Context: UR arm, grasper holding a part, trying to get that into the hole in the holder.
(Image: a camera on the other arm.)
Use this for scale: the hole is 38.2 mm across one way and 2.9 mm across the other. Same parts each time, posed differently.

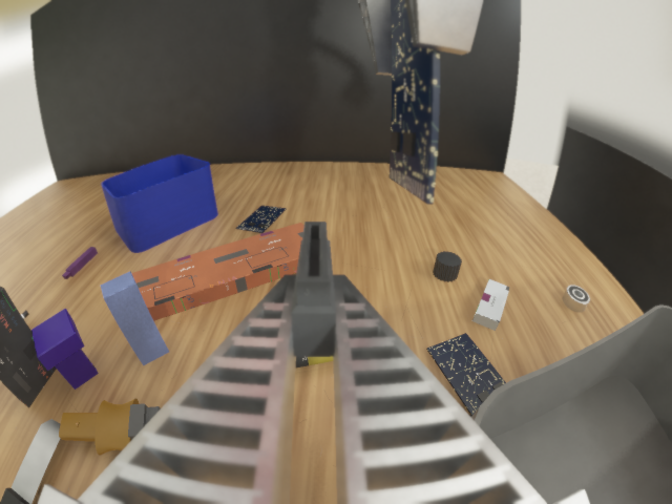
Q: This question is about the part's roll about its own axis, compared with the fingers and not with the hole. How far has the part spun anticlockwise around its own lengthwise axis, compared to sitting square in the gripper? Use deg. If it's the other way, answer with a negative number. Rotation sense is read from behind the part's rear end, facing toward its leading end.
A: 0

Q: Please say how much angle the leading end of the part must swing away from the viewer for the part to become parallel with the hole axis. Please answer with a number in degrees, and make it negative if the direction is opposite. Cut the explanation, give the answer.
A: 1

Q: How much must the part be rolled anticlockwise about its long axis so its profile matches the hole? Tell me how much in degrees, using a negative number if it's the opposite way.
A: -1

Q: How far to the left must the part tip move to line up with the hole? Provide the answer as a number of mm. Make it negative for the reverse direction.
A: 26.1
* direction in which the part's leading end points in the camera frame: [0.00, 0.93, 0.36]

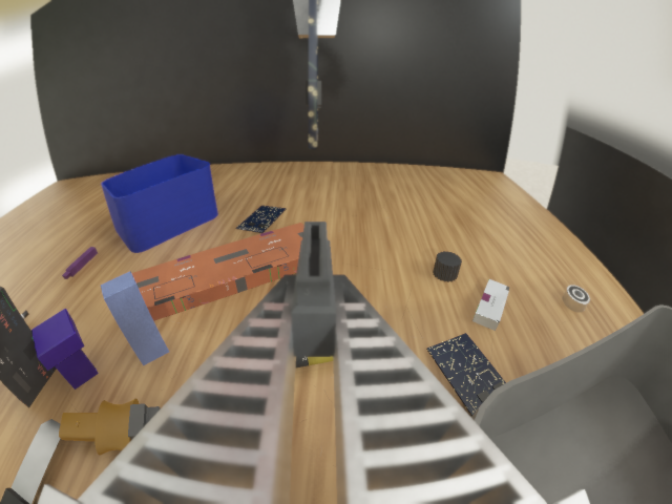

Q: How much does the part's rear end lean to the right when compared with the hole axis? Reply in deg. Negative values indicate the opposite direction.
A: 0

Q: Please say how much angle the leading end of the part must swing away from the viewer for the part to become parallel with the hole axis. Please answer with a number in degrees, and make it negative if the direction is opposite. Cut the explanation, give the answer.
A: 0

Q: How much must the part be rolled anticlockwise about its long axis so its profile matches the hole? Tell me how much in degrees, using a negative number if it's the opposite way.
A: 0

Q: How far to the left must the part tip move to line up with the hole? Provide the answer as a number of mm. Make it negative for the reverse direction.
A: 0.0
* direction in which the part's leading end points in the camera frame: [0.00, 0.93, 0.38]

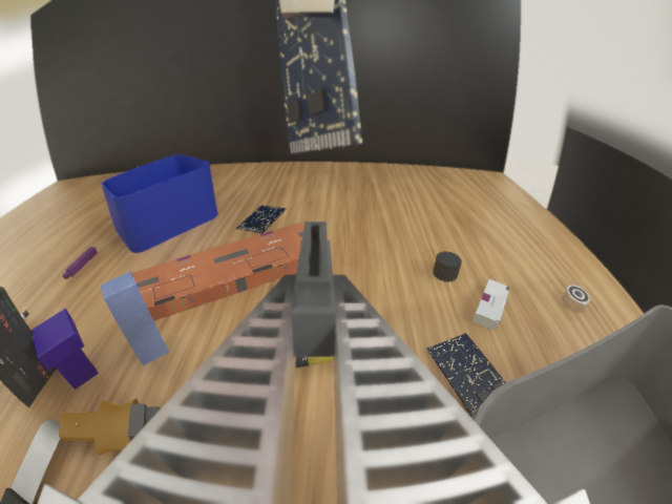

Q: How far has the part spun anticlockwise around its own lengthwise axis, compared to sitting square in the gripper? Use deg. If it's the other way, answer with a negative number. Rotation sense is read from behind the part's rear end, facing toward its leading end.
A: 30

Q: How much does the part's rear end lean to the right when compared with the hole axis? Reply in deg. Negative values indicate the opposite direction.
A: -6

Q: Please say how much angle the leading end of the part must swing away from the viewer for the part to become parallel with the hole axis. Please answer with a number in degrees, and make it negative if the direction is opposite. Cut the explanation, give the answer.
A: 6

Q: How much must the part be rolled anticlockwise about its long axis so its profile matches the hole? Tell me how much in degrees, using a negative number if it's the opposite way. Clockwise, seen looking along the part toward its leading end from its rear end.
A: -30

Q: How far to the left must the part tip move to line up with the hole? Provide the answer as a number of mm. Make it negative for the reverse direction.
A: 1.4
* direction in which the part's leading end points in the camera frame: [0.10, 0.96, 0.27]

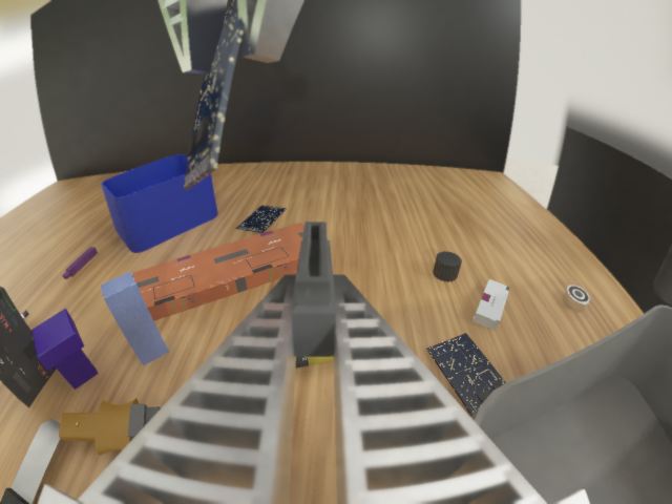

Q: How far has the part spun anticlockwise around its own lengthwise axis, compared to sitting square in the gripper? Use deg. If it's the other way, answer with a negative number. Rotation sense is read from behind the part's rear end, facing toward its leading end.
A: -33

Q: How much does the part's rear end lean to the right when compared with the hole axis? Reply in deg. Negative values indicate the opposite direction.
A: 9

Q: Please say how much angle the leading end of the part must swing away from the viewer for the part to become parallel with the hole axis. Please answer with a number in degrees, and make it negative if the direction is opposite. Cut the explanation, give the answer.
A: 21

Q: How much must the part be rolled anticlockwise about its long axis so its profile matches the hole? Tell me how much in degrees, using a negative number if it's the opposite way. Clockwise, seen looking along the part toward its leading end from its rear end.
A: -33

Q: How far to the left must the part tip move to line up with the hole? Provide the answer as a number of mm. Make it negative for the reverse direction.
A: -32.2
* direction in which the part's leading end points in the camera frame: [-0.08, 1.00, 0.00]

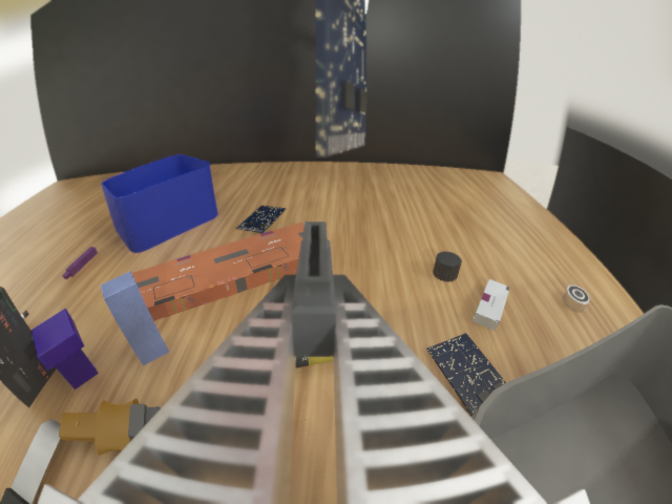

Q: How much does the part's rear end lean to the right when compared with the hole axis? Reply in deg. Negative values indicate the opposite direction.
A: 0

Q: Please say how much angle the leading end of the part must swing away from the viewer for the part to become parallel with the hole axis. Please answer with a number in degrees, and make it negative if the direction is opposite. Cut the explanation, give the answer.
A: 0

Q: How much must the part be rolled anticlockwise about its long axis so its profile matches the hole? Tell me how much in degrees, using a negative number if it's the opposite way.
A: 20

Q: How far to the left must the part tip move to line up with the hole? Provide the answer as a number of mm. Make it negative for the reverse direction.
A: 8.2
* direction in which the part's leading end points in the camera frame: [0.00, 0.93, 0.38]

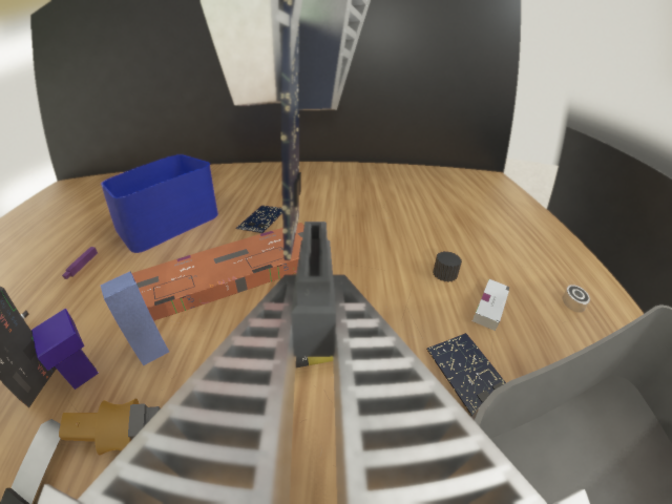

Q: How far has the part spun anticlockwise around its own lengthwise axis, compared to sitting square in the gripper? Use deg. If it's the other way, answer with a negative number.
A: 27

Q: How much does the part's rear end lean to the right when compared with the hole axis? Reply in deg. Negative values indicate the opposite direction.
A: 1

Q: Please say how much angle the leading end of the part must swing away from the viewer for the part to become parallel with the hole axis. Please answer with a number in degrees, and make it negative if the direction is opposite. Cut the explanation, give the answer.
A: 1

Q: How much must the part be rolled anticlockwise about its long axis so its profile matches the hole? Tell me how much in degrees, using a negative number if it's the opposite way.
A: 0

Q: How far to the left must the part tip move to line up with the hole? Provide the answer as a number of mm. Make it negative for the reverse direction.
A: -6.2
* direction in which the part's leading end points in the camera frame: [-0.01, 0.93, 0.36]

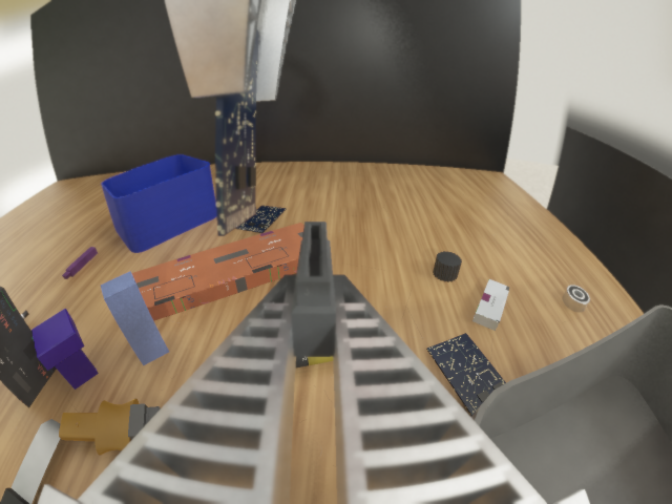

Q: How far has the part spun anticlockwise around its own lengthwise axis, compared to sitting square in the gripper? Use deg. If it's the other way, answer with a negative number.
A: 0

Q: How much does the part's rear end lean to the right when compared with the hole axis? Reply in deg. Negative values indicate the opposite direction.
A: 2

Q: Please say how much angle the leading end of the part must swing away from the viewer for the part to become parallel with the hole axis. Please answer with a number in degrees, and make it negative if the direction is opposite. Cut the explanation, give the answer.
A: 9

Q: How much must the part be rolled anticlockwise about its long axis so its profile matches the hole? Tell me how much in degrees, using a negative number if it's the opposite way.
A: 0

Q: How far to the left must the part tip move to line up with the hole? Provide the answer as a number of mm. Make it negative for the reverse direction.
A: -21.1
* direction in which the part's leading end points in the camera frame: [-0.01, 0.97, 0.22]

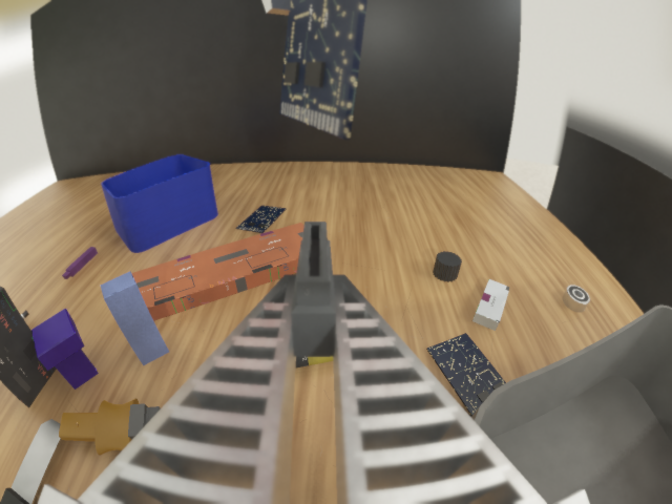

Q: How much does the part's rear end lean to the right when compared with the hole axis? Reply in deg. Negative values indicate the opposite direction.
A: 5

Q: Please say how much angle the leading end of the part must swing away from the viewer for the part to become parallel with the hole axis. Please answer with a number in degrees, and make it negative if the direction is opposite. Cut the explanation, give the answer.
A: -9

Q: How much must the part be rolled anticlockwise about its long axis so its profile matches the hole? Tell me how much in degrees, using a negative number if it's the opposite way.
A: -28

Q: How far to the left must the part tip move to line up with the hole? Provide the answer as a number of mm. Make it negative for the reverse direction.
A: -1.6
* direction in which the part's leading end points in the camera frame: [-0.10, 0.86, 0.51]
